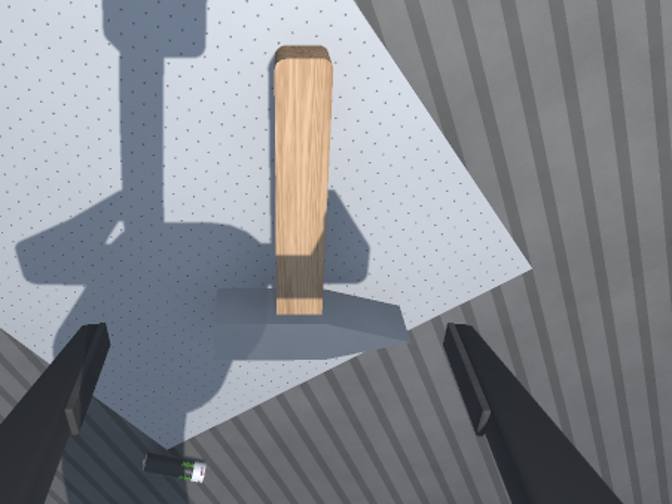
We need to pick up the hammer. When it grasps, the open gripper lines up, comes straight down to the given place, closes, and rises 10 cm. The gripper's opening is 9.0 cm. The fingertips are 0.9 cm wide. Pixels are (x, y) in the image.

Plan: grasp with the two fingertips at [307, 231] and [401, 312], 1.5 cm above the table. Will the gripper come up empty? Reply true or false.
true
